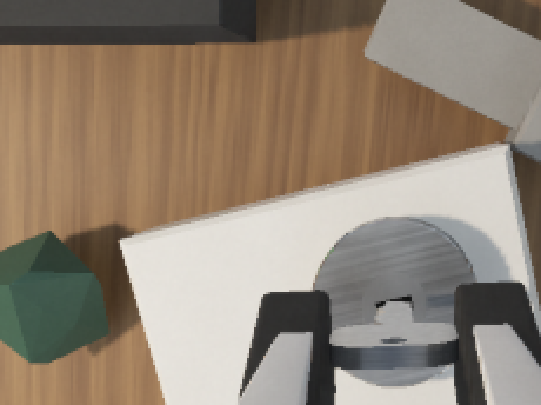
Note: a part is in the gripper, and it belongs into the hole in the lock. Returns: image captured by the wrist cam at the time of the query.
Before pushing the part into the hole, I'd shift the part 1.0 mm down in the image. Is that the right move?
Not yet. Twist the part 10.5° counterclockwise, as seen from its tail end. Then make that move, and push it straight in.
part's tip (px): [392, 307]
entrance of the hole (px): [394, 306]
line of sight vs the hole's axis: 9.5°
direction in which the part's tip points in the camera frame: [0.08, -0.27, 0.96]
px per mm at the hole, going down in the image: 5.3
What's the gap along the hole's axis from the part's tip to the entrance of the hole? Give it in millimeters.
Unclear from nearly end-on: about 1 to 22 mm. A look from the side would settle it.
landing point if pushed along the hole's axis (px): [393, 300]
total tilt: 1.8°
